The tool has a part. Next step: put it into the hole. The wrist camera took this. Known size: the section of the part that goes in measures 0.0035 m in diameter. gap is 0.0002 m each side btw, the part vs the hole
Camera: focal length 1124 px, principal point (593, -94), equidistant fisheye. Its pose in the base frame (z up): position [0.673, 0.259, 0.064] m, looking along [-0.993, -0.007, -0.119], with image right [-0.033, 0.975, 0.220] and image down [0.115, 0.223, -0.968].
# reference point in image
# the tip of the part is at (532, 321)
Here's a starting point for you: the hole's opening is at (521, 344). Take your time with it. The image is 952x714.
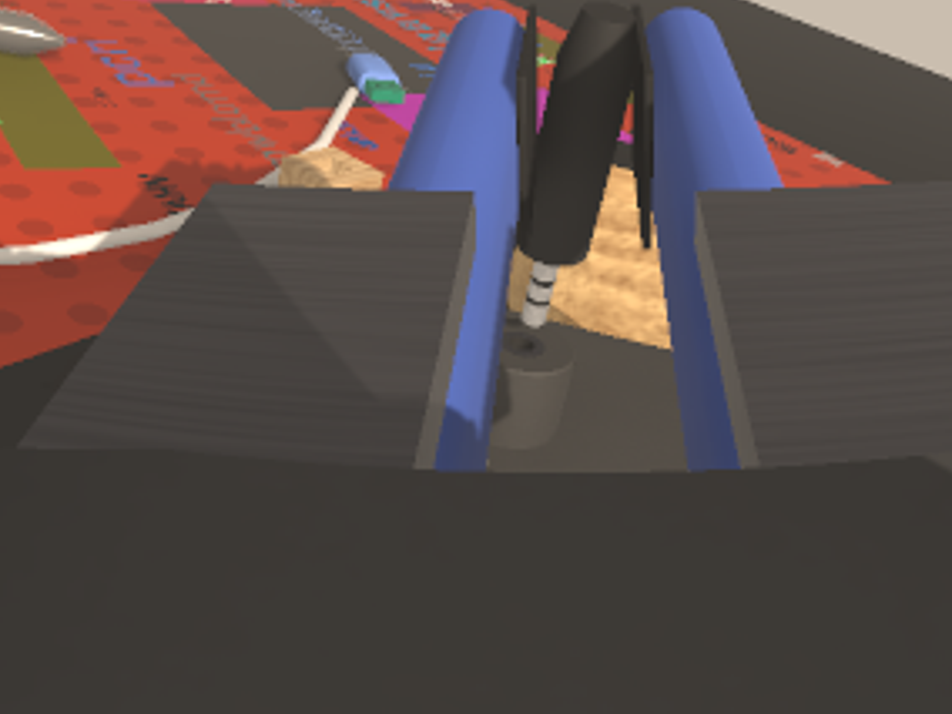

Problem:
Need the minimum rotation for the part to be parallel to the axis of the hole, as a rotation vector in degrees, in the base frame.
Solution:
[0, -9, 0]
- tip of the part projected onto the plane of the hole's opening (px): (528, 339)
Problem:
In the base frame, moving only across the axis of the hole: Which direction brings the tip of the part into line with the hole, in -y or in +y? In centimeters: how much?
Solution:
-y, 0.08 cm
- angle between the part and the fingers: 83 degrees
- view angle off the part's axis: 53 degrees
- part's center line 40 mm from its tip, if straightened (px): (593, 64)
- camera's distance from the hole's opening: 16.6 cm
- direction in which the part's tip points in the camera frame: [-0.22, 0.94, 0.28]
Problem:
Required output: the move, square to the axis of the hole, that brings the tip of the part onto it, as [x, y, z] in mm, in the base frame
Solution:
[1.8, -0.8, 0.0]
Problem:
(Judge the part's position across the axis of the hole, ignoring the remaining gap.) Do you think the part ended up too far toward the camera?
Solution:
No
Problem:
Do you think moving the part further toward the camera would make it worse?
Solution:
No
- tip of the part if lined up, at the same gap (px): (525, 326)
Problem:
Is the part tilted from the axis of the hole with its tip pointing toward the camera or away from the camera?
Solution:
away
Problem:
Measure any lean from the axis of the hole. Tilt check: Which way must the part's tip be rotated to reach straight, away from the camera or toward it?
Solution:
The tip must be rotated 9° toward the camera.
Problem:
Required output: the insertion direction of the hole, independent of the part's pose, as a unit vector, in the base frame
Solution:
[0.00, 0.00, -1.00]
